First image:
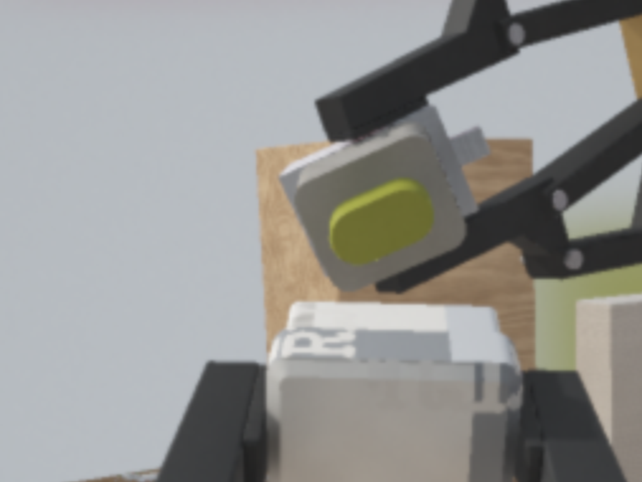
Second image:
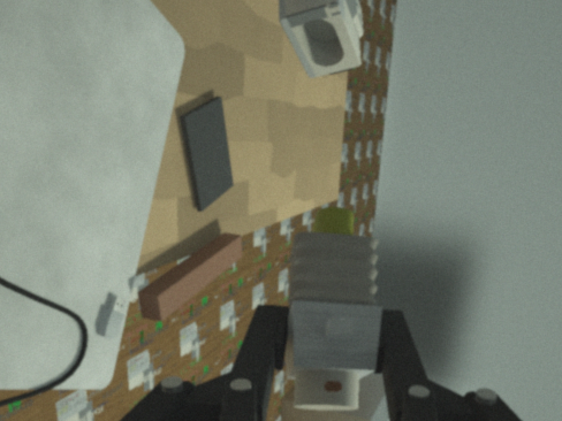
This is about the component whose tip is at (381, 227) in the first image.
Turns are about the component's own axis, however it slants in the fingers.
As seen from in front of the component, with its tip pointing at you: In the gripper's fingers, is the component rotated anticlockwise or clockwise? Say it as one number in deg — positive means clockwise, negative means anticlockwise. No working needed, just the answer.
-6.4

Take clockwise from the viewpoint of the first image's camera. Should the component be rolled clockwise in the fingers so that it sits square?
yes

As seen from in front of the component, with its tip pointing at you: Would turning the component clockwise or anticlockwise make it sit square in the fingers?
clockwise

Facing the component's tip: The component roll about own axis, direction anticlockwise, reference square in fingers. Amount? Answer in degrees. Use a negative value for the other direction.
+6.4
